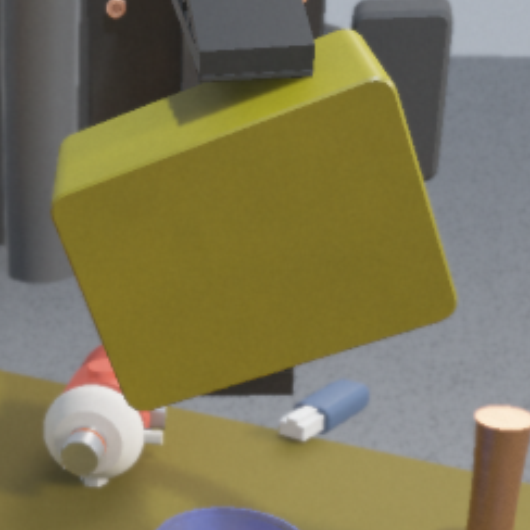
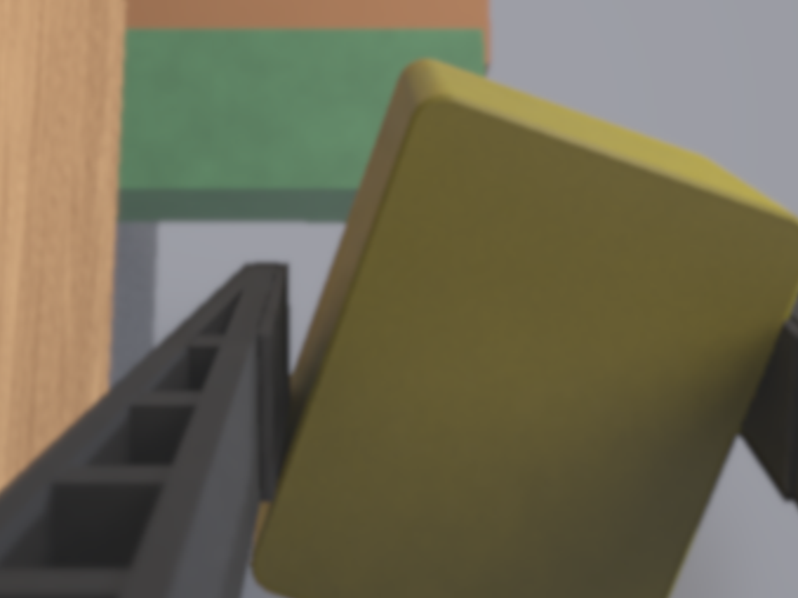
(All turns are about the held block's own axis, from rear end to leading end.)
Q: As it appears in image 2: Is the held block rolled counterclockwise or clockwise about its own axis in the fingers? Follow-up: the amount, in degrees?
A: 20° clockwise

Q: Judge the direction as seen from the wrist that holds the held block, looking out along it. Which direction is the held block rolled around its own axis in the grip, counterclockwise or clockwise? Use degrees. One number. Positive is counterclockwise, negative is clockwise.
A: -20

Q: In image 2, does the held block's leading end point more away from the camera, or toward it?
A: Away
